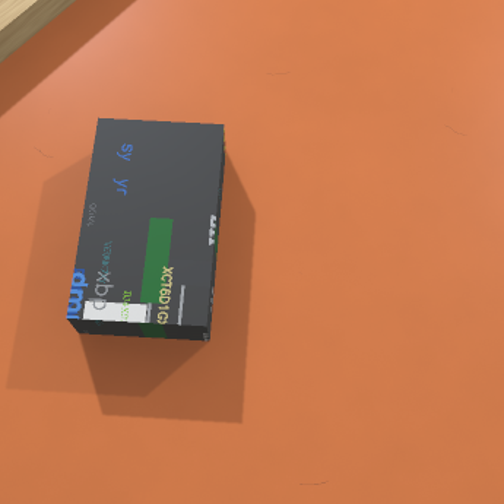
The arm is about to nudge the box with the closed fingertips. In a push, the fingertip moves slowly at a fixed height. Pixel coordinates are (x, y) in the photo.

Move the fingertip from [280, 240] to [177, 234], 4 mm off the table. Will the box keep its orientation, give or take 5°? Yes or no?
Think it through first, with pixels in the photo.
In the photo, it goes mostly left.
The center of mass is at [152, 227]. Projected to the push's height, it's at [154, 234].
The push's line passes through the center of mass.
Pushing left, through the center of mass, slides it with almost no turn.
Answer: Yes
